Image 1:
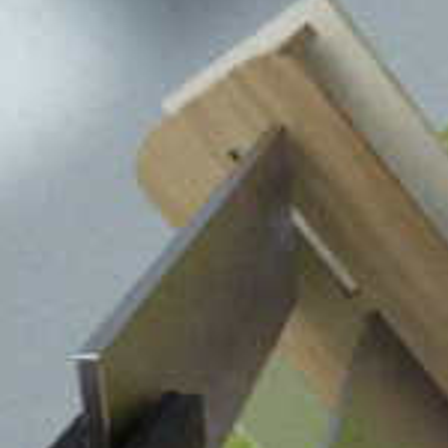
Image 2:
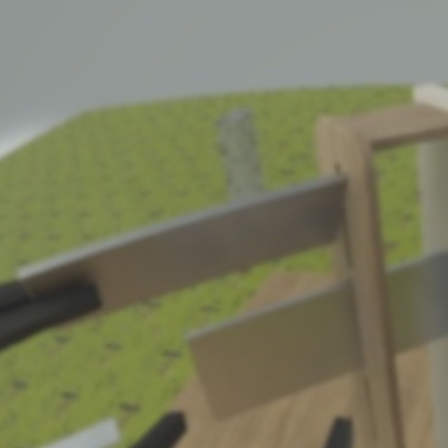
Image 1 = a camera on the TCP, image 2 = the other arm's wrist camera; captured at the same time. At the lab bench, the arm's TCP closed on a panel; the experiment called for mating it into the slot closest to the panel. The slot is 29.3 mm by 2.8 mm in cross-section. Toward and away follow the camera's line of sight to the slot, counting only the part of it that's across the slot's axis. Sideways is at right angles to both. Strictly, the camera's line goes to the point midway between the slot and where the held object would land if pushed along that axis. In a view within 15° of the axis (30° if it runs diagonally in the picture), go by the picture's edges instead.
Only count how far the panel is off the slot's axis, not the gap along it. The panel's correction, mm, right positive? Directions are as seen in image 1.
2 mm
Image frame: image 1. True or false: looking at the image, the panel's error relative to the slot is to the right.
False
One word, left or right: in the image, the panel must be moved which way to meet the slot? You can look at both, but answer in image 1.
right
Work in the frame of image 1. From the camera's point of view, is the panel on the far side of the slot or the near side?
The near side
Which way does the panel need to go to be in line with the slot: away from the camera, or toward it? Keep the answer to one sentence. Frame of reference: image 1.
It needs to go away from the camera.
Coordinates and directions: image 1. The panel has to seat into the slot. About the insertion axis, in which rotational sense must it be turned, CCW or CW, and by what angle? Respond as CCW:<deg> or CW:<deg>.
CCW:35
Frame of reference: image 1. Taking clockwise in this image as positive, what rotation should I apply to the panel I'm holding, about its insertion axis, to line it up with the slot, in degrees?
-35°
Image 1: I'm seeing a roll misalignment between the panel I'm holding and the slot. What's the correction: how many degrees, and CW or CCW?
35° CCW
